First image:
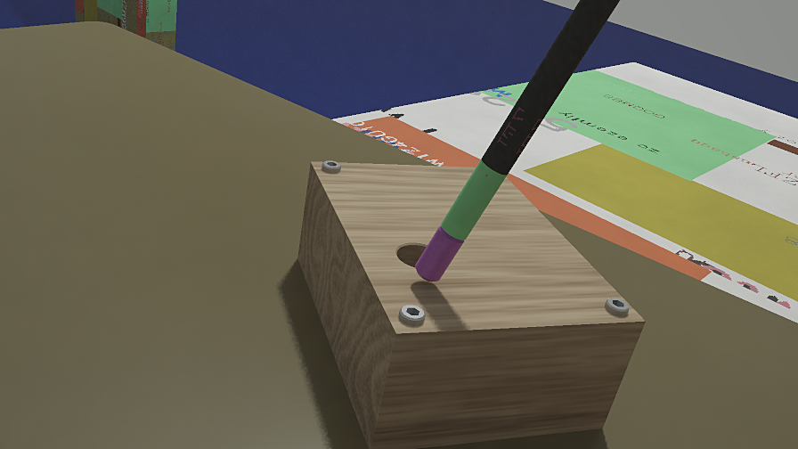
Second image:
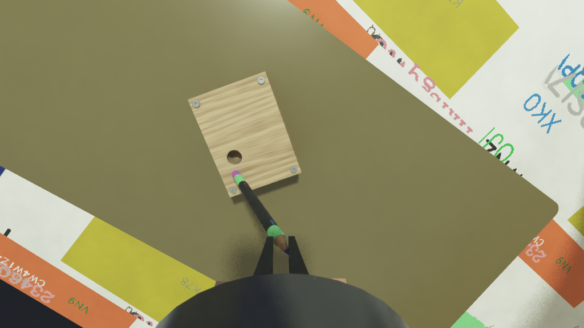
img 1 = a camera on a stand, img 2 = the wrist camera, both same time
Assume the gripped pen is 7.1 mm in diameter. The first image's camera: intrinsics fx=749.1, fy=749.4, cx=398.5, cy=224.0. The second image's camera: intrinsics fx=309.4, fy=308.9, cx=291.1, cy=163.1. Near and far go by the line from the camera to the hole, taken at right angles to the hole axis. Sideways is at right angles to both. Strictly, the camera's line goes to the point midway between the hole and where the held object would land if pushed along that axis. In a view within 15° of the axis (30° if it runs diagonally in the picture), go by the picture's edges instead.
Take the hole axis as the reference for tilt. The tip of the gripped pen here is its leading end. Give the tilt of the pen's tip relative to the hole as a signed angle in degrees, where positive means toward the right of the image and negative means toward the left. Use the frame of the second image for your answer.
-15°
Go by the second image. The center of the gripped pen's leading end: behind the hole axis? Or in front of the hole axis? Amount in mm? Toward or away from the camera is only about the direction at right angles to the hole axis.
11.9 mm behind
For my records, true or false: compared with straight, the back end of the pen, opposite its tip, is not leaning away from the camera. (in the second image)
True
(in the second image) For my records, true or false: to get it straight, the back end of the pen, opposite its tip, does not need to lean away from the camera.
False
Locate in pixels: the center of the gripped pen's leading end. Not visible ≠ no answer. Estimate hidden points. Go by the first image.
(425, 275)
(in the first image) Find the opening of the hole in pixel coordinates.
(420, 255)
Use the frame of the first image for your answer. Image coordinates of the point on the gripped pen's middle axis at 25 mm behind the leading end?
(476, 194)
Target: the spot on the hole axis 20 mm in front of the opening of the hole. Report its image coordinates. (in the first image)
(435, 188)
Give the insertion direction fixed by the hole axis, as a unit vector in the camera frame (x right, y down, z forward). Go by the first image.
[-0.18, 0.87, 0.46]
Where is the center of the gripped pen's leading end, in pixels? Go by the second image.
(235, 173)
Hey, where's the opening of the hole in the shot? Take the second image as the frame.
(234, 157)
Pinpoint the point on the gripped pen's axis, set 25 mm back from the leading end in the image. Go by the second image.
(241, 182)
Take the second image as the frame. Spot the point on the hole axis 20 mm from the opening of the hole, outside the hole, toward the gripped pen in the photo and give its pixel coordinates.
(230, 163)
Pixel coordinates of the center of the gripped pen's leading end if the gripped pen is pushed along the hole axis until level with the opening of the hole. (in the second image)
(236, 173)
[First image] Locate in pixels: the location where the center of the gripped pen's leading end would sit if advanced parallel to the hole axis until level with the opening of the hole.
(423, 284)
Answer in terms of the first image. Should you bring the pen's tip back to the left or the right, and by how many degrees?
The right, 17°
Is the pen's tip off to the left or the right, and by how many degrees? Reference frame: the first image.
The left, 17°
